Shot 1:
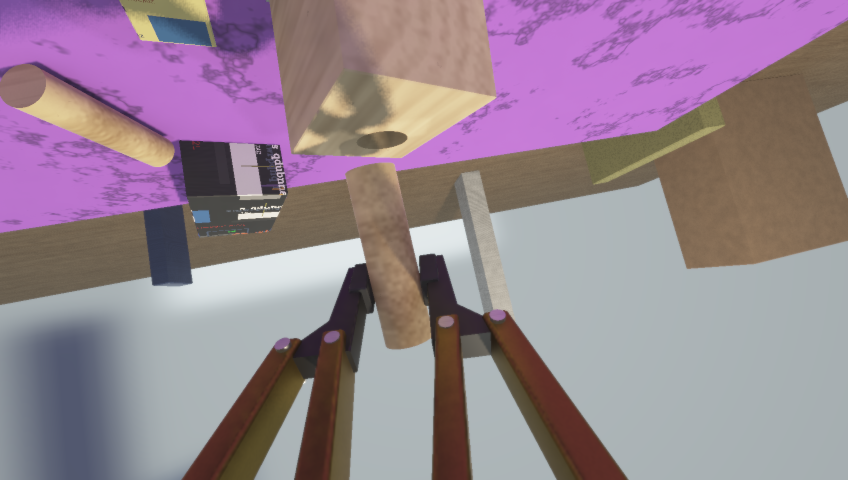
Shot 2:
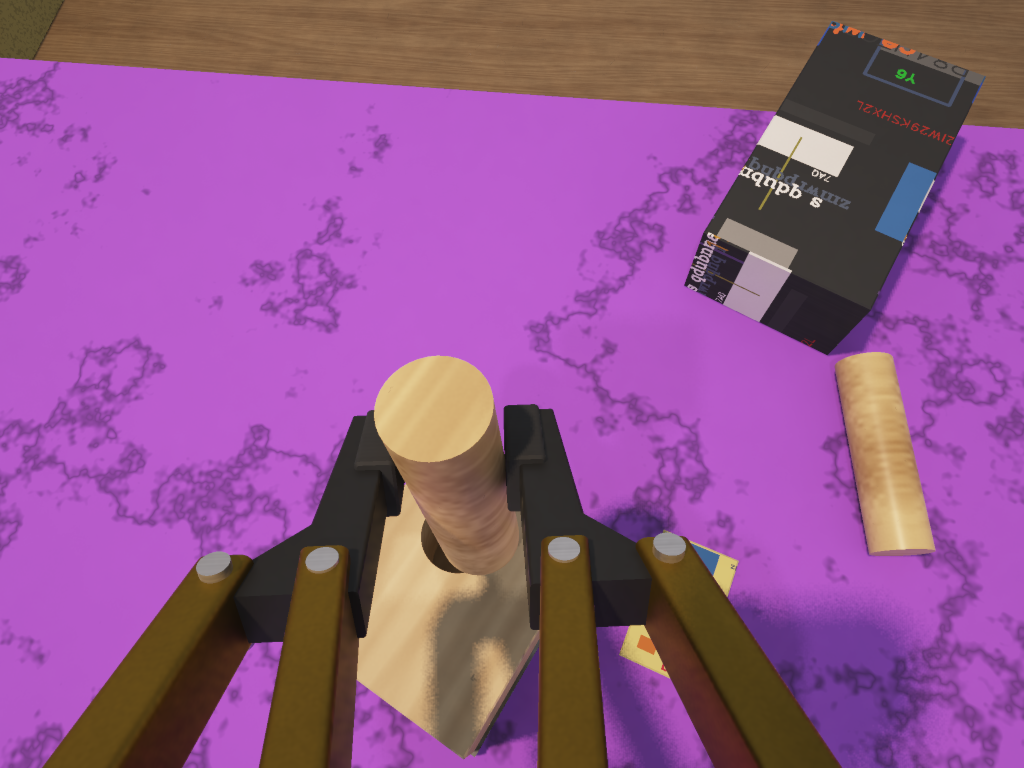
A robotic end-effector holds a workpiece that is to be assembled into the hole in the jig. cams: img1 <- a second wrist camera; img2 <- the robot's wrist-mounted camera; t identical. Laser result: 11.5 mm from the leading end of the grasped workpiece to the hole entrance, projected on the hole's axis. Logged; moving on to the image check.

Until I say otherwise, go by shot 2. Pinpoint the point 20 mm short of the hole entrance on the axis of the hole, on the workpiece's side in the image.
(454, 512)

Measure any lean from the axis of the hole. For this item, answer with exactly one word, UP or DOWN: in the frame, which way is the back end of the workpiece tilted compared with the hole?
UP

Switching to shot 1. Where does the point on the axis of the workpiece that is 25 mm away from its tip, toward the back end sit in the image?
(384, 233)

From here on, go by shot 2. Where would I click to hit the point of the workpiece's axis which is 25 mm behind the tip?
(467, 500)

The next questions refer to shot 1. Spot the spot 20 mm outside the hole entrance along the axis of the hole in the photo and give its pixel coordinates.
(389, 191)

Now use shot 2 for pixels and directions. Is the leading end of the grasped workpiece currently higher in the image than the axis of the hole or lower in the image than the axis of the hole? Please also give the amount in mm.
3.3 mm lower

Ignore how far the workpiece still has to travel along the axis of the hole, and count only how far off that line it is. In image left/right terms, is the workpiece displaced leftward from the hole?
No

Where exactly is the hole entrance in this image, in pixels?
(458, 534)

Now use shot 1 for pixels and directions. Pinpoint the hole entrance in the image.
(382, 140)

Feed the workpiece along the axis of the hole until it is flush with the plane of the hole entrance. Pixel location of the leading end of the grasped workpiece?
(365, 140)

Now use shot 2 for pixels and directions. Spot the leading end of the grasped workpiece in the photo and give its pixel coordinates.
(480, 536)

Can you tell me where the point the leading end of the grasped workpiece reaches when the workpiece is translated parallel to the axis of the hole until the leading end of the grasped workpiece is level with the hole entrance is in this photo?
(481, 547)

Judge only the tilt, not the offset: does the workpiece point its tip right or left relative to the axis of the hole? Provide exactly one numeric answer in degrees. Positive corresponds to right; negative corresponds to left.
5

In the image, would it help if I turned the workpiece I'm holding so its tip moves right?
No

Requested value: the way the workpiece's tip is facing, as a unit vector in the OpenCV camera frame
[0.07, 0.50, 0.86]

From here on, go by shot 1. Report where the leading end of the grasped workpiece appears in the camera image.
(370, 169)
